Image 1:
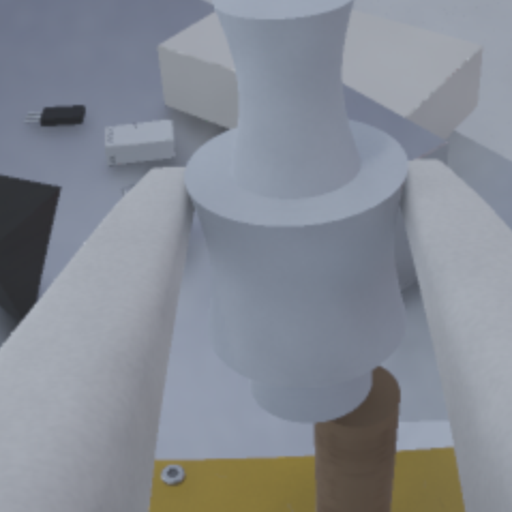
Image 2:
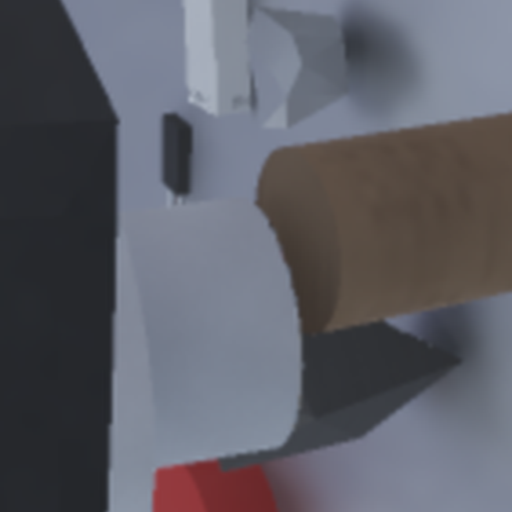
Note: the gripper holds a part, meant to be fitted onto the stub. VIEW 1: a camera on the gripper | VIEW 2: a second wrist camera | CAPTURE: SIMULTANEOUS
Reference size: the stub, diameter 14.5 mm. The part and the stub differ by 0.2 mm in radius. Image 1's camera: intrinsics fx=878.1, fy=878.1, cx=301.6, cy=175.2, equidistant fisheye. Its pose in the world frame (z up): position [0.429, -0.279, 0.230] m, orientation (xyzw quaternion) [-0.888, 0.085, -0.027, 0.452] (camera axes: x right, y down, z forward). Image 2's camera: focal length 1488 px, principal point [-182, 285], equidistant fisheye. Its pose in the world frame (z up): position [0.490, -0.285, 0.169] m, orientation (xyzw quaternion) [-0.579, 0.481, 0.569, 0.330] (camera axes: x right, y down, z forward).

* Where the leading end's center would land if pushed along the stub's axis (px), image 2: [282, 317]
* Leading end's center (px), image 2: [258, 321]
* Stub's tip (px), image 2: [296, 240]
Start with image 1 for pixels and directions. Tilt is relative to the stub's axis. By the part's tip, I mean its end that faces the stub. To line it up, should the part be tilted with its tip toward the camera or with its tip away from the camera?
Tilt it 6° with its tip away from the camera.
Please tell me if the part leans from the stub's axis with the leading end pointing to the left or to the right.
Right
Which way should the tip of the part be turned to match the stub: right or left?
Left
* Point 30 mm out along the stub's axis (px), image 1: [359, 257]
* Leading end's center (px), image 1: [311, 380]
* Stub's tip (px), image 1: [356, 393]
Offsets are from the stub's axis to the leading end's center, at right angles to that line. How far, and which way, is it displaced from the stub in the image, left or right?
7.5 mm left
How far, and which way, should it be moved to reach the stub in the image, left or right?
7.5 mm right
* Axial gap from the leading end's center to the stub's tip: 2.2 mm
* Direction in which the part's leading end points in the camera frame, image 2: [0.99, -0.14, 0.02]
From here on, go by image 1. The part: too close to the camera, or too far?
Too far
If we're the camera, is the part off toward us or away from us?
away from us
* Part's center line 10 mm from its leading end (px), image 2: [139, 340]
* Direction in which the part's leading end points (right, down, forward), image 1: [0.06, 0.87, 0.50]
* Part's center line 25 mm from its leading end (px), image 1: [302, 257]
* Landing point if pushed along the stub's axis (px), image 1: [311, 389]
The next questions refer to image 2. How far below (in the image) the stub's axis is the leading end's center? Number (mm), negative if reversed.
5.6
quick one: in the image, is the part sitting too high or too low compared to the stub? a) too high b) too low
b
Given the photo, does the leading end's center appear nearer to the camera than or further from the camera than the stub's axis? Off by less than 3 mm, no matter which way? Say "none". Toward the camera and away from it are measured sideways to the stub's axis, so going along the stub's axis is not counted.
Further
